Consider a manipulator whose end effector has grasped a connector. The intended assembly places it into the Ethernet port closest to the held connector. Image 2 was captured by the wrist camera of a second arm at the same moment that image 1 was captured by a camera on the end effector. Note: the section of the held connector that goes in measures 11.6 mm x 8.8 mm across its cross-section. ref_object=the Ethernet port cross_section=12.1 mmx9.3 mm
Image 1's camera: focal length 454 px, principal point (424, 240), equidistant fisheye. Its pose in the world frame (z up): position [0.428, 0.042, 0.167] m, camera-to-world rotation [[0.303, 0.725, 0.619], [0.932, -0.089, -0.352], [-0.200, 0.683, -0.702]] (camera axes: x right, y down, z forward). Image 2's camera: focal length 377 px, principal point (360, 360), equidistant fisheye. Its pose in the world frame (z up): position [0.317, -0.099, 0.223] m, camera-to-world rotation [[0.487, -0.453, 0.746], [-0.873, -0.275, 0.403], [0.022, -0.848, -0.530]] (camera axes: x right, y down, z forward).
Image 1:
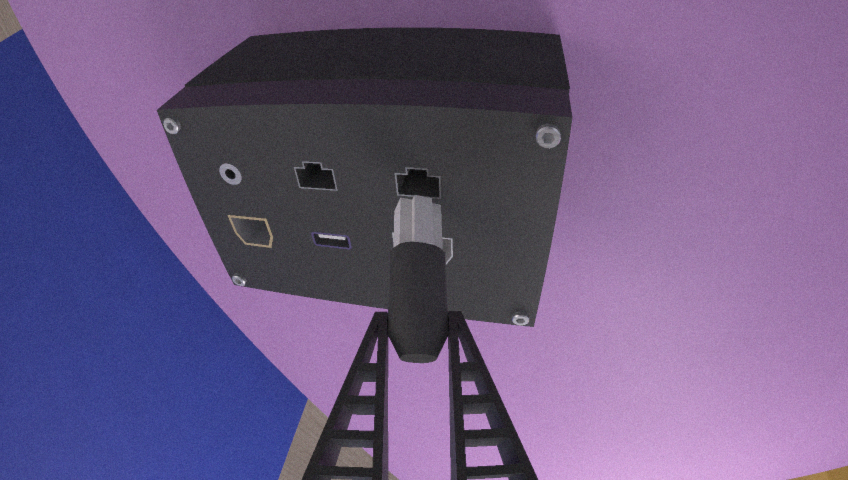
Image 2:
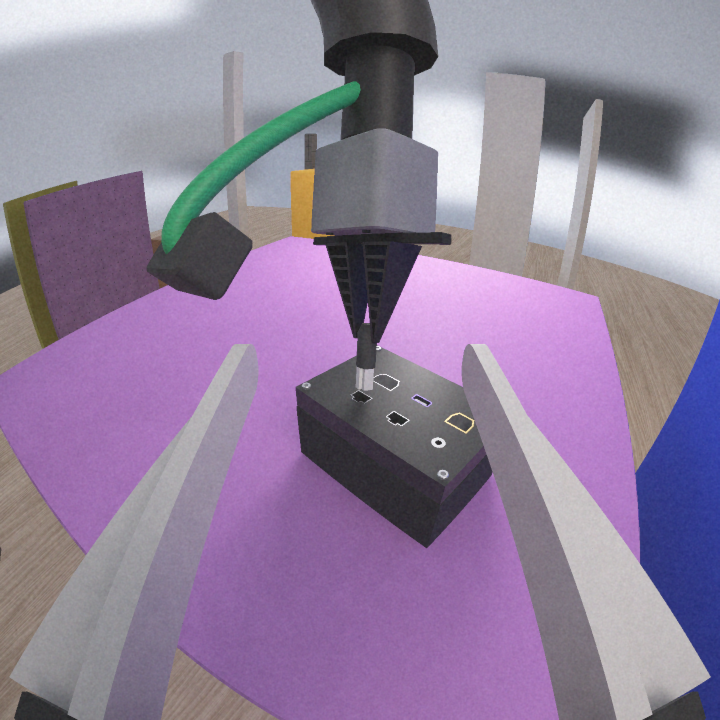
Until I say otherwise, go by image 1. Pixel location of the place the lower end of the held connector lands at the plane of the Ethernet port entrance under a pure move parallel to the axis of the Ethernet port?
(421, 196)
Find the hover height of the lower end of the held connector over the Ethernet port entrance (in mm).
5.2 mm
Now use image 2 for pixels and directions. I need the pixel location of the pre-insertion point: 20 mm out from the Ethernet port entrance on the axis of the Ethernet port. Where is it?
(362, 372)
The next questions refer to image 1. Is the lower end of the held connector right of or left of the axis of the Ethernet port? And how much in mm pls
right, 1.8 mm
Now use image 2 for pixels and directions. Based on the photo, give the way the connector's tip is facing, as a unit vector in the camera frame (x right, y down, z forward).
[-0.05, 0.97, 0.24]
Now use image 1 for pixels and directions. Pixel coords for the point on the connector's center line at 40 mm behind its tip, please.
(418, 344)
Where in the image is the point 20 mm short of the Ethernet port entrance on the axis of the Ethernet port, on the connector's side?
(401, 233)
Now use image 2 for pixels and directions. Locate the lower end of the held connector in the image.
(364, 387)
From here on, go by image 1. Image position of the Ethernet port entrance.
(418, 185)
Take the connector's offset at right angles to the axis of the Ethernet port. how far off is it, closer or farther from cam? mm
farther, 3.2 mm
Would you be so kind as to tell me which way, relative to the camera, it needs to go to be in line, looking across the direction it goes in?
Toward the camera
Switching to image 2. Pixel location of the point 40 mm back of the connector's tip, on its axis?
(367, 329)
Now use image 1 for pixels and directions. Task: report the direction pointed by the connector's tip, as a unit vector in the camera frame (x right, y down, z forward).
[-0.01, -0.84, 0.54]
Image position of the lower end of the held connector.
(417, 207)
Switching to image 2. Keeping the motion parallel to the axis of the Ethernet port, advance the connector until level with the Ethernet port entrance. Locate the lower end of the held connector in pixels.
(364, 394)
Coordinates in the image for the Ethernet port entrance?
(361, 396)
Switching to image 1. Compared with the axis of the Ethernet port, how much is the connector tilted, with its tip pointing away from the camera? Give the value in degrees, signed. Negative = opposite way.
-10
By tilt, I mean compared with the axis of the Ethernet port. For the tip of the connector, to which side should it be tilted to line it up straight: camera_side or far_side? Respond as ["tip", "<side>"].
["tip", "far_side"]
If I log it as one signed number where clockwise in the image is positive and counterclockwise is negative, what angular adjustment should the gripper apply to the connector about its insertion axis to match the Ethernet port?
-22°
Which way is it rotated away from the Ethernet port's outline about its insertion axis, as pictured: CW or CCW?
CW
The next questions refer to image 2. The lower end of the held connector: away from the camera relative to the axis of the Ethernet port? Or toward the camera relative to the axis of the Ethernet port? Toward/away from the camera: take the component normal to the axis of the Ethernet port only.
away
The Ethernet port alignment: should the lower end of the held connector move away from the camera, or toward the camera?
toward
